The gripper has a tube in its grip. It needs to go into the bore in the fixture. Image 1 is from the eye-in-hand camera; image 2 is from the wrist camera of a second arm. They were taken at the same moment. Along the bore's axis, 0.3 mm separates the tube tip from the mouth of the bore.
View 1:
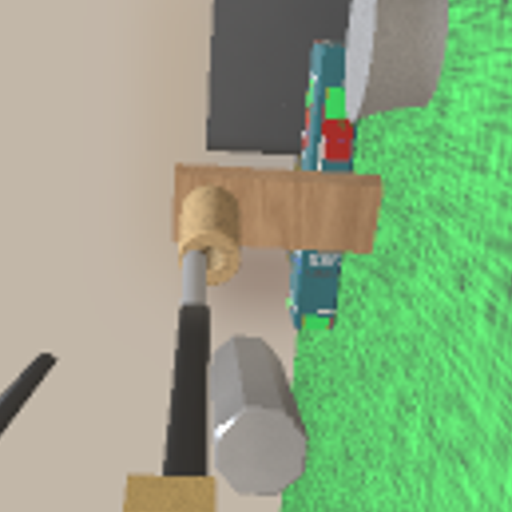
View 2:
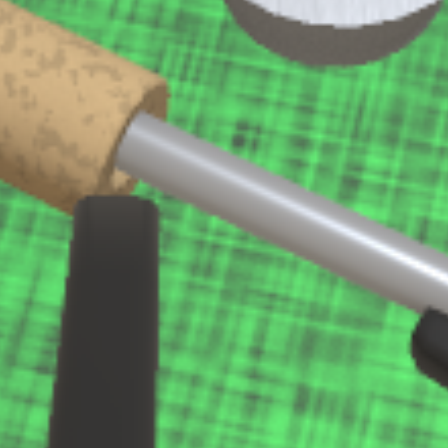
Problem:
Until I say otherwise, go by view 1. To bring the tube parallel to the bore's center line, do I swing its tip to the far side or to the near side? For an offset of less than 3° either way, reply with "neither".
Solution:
neither
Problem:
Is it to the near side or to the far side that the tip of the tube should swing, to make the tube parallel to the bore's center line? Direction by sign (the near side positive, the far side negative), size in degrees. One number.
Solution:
2
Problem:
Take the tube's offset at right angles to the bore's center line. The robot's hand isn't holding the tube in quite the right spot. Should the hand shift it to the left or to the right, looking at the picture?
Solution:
It should shift it to the right.
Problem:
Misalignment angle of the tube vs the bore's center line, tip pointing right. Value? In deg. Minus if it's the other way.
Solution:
-1
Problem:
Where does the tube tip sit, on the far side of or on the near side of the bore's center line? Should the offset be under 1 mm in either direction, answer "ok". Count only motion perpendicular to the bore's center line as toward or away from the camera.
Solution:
ok
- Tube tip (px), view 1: [194, 260]
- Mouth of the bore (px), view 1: [209, 259]
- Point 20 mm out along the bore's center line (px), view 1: [208, 300]
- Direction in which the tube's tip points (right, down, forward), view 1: [0.00, -0.54, 0.84]
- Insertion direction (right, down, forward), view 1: [0.02, -0.57, 0.82]
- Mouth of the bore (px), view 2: [131, 154]
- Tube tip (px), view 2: [130, 140]
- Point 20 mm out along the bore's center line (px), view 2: [308, 243]
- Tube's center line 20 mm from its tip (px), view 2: [312, 227]
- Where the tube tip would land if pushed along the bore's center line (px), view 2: [127, 139]
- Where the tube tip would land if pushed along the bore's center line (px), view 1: [195, 260]
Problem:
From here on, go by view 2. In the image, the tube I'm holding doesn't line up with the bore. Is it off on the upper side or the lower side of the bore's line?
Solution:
upper
